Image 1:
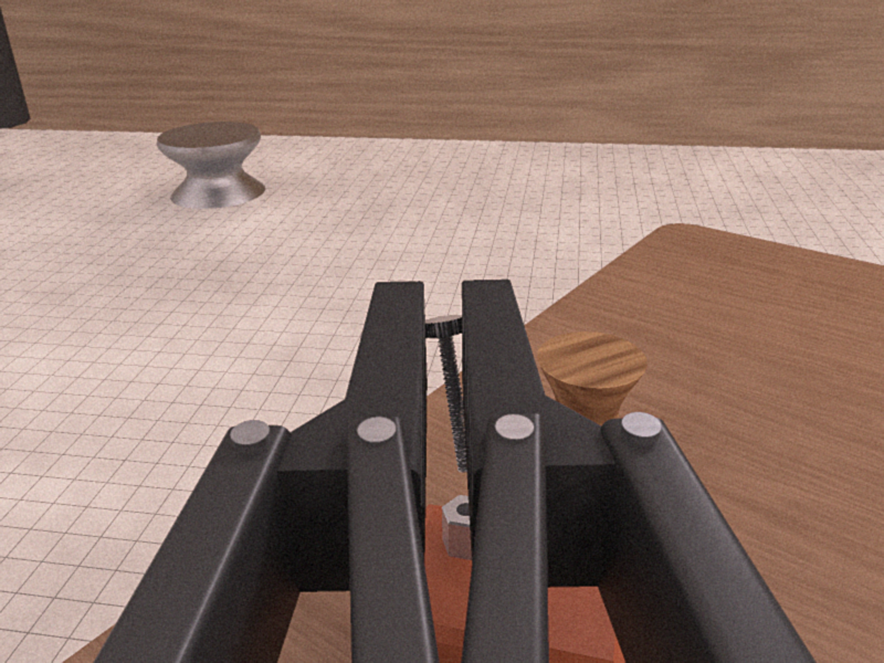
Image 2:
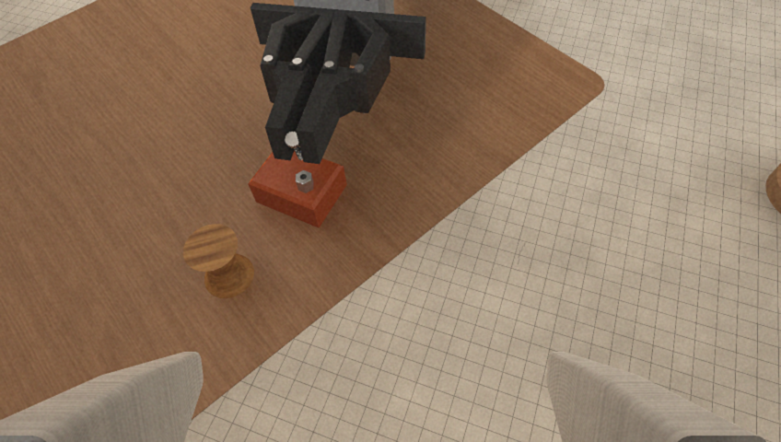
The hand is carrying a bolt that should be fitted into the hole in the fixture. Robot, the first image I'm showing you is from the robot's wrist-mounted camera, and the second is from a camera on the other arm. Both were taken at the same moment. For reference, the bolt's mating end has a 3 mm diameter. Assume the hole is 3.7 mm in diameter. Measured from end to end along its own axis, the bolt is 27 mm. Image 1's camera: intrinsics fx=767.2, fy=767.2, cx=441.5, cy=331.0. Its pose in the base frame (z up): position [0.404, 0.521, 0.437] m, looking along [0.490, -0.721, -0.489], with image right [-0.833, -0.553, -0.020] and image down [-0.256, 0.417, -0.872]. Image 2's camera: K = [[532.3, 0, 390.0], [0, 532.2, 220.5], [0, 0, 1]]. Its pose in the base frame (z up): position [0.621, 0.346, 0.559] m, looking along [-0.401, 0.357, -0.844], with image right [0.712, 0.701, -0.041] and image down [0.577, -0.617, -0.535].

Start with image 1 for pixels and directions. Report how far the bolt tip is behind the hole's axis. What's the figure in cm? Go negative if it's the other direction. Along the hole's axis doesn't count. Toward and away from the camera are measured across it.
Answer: -0.32

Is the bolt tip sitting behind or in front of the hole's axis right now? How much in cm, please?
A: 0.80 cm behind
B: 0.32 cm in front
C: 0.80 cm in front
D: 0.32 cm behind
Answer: B

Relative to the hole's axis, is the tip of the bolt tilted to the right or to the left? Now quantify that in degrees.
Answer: right, 8°

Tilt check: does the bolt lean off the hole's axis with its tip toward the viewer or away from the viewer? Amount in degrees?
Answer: toward, 20°

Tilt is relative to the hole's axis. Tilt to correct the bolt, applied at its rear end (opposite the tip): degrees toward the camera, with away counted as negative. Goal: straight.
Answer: 20°
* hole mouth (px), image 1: x=465, y=509
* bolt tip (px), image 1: x=465, y=470
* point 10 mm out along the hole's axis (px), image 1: x=465, y=467
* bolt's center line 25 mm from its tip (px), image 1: x=444, y=332
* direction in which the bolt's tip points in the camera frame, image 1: [0.15, 0.98, 0.16]
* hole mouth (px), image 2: x=303, y=176
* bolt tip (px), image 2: x=300, y=157
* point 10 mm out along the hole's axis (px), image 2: x=299, y=164
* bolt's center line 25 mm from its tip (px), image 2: x=293, y=140
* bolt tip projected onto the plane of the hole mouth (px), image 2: x=305, y=172
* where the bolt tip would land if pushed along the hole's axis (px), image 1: x=466, y=521
